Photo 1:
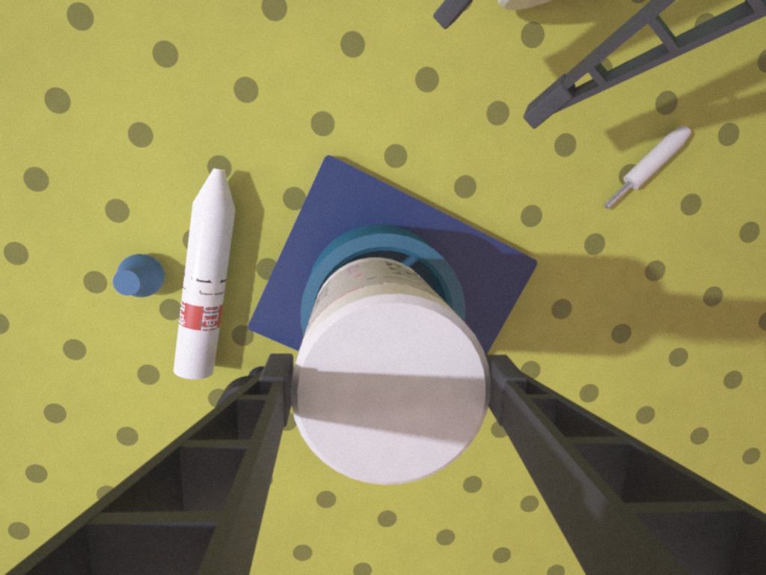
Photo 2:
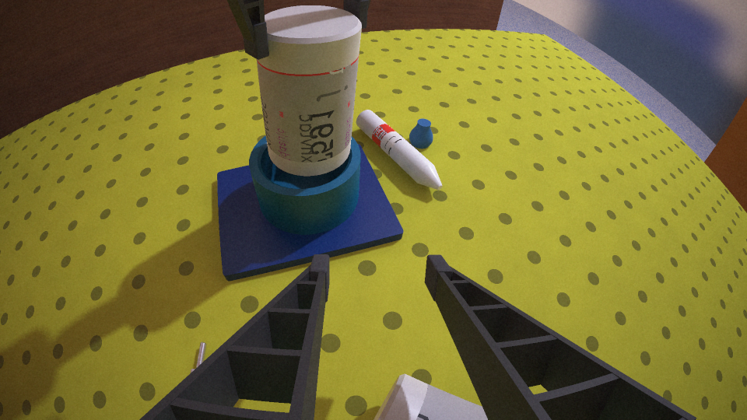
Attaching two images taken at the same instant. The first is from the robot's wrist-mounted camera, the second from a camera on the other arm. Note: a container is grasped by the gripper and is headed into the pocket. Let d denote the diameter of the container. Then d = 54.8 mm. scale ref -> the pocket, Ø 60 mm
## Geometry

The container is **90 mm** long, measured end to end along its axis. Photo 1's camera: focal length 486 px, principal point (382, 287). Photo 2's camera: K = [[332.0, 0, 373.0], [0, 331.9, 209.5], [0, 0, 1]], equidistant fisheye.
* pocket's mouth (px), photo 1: (383, 316)
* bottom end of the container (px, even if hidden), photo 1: (374, 317)
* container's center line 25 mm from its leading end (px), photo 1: (378, 332)
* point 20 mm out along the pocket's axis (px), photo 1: (387, 329)
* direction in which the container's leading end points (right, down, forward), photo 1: [-0.07, -0.17, 0.98]
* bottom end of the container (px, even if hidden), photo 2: (309, 148)
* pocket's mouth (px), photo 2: (304, 154)
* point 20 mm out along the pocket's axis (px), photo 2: (302, 130)
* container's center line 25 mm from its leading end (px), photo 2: (308, 118)
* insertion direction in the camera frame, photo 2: [-0.07, 0.64, 0.76]
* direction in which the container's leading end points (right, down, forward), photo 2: [-0.11, 0.61, 0.79]
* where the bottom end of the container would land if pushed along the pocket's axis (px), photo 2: (309, 151)
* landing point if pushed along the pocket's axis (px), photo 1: (374, 315)
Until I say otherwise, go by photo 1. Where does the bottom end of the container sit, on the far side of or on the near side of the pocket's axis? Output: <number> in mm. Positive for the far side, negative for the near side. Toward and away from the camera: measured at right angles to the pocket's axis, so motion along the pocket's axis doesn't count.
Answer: -1.1
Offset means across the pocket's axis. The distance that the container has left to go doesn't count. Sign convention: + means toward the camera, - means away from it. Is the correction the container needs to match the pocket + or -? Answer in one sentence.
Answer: The correction is -.
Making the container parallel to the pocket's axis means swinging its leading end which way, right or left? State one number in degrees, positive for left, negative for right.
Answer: -0.7
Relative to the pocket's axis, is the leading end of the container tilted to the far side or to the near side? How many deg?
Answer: 3.2 degrees to the far side
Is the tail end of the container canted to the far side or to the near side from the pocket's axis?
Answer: near side
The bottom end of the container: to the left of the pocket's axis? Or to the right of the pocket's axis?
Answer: left
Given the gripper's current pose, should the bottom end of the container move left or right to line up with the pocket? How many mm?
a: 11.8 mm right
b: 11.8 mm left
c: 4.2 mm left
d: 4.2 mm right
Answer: d
